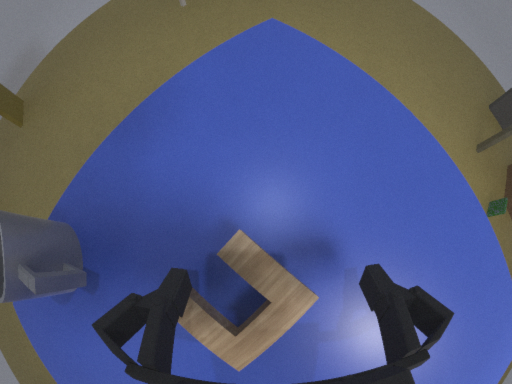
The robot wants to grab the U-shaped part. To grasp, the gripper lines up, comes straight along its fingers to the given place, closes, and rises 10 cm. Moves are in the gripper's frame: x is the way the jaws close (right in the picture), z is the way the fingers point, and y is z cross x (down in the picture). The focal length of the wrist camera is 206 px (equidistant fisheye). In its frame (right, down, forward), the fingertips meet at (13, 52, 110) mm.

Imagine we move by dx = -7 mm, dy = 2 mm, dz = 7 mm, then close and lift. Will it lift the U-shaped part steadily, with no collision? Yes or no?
No
